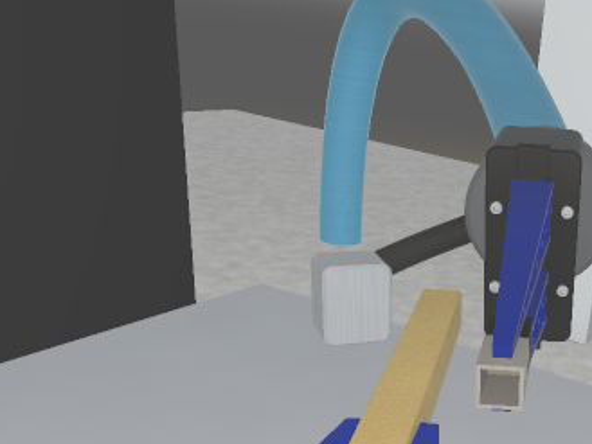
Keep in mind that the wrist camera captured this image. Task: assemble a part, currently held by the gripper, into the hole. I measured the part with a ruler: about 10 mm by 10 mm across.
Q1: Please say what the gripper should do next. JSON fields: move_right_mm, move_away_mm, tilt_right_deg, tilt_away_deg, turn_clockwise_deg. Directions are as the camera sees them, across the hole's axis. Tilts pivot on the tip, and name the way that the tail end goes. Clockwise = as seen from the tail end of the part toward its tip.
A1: {"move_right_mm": 21.0, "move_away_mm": 17.6, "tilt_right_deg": -1, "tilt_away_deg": 0, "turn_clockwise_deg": 0}
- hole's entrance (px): [499, 387]
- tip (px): [442, 307]
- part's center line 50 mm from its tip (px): [407, 396]
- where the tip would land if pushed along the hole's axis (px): [443, 306]
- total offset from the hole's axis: 27.4 mm
